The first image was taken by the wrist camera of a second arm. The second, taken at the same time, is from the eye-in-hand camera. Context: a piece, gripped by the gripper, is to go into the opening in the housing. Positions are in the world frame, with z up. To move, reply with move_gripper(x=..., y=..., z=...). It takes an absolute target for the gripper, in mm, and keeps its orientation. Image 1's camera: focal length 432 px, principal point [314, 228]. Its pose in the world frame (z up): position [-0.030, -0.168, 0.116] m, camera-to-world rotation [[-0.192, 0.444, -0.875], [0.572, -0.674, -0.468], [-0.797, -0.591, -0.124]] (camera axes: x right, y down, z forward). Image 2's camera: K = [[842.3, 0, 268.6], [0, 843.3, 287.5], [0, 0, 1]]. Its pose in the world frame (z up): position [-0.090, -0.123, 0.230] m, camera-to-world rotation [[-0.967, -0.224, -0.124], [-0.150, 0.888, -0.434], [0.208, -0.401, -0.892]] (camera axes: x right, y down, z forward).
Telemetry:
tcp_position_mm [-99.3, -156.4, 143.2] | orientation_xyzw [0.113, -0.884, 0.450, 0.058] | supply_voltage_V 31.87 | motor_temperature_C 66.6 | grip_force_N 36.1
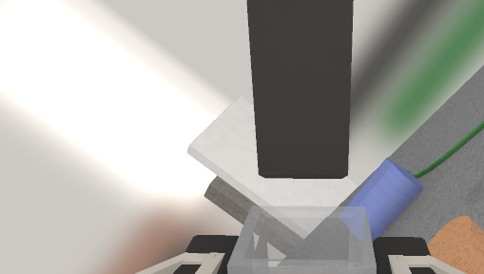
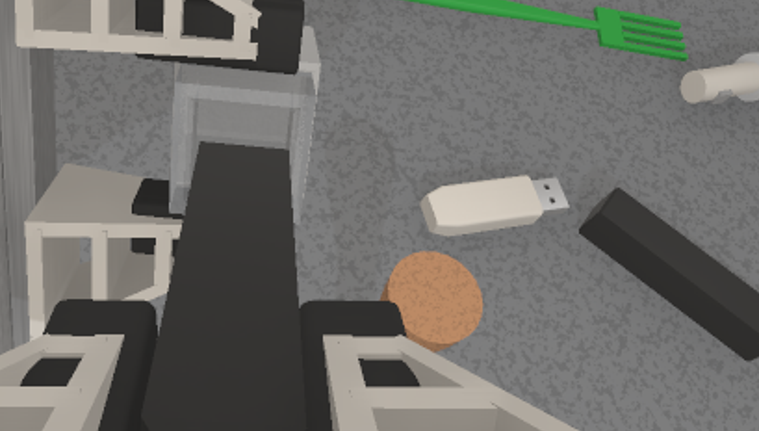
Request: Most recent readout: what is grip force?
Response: 36.1 N
